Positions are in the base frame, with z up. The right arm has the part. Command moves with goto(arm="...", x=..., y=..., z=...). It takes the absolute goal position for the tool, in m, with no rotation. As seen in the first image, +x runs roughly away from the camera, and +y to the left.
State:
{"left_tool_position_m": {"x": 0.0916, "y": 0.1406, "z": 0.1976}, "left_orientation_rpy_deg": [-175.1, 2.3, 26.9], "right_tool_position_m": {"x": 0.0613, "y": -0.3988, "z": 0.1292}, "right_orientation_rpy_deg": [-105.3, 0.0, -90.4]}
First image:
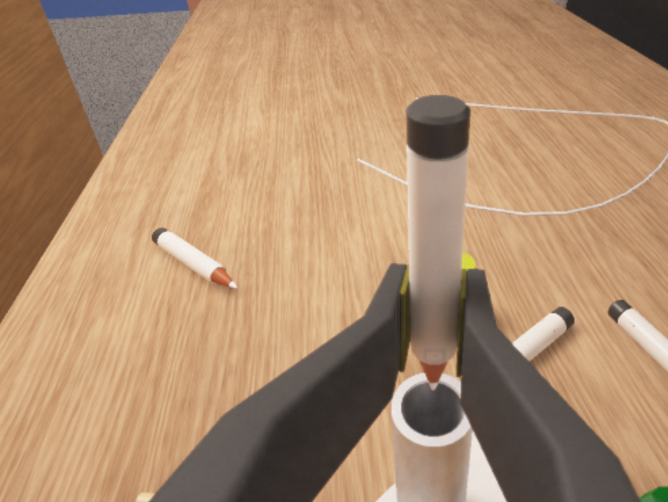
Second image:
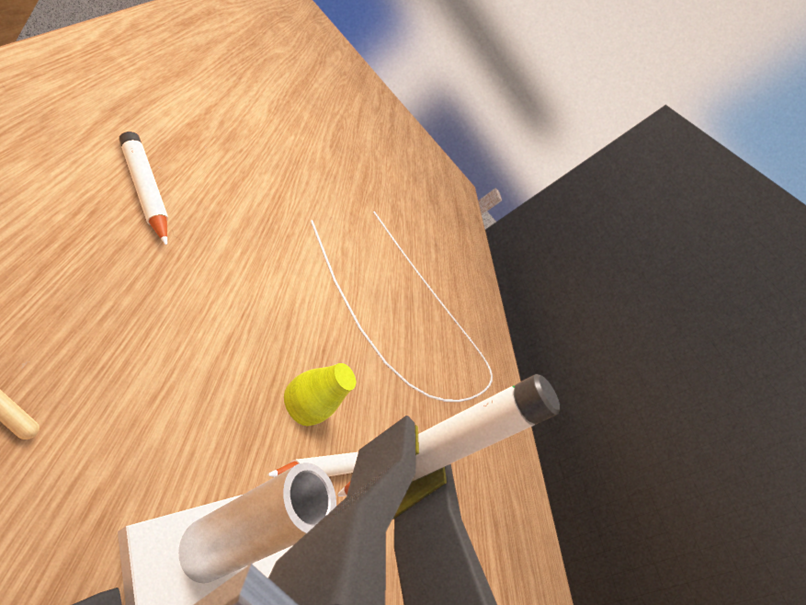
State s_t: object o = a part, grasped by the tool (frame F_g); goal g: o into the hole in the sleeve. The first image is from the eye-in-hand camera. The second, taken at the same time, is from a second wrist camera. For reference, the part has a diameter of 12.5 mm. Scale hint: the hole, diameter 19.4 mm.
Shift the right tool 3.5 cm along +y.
goto(arm="right", x=0.0613, y=-0.3638, z=0.1292)
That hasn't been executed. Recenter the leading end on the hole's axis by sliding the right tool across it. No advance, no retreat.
goto(arm="right", x=0.0676, y=-0.3984, z=0.1292)
